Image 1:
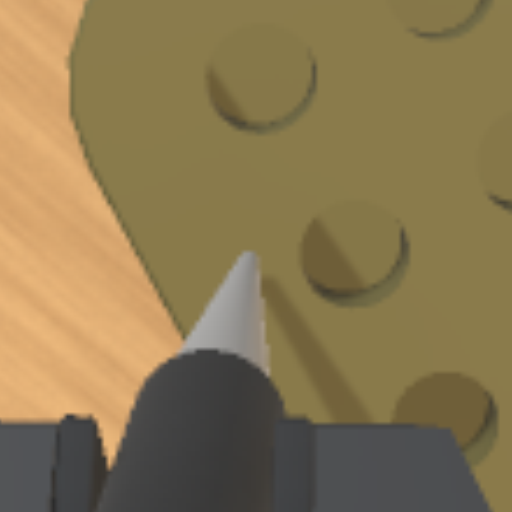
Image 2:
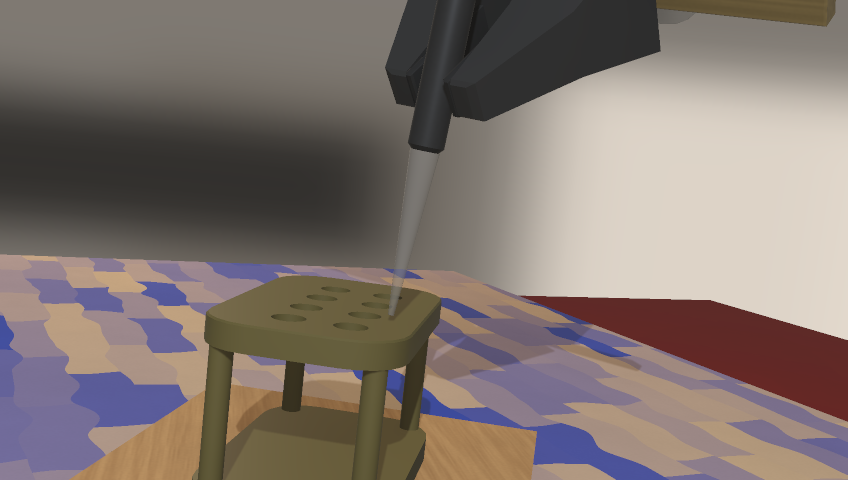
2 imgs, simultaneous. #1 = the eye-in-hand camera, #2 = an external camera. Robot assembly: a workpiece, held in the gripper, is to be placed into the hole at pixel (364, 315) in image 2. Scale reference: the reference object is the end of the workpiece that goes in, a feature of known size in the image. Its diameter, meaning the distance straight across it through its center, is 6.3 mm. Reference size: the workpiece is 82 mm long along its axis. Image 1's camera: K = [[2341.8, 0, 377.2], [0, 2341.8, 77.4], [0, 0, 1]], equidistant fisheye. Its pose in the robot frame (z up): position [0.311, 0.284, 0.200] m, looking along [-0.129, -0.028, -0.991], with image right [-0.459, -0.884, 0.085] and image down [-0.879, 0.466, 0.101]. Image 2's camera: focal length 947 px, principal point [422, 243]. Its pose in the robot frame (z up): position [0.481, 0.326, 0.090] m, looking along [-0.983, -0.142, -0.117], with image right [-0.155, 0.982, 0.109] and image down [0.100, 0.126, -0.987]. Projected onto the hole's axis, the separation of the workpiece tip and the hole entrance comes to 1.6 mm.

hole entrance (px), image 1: [354, 254]
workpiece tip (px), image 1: [248, 260]
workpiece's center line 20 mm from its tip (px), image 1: [229, 339]
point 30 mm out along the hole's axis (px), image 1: [397, 353]
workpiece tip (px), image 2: [390, 314]
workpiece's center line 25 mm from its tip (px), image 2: [414, 199]
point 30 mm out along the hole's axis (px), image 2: [379, 177]
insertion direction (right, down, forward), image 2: [-0.11, 0.99, 0.12]
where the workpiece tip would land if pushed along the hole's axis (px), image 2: [390, 321]
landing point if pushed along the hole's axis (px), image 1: [247, 256]
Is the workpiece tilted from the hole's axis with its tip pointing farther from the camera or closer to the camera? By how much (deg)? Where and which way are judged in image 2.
0.9° farther
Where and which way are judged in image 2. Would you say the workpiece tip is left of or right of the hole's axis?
right
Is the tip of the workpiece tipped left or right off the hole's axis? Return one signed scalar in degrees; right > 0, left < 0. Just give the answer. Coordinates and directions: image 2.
-5.5
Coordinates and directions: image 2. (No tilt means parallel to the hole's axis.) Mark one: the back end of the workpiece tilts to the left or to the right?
right
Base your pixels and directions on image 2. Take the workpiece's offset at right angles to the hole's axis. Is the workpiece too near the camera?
Yes
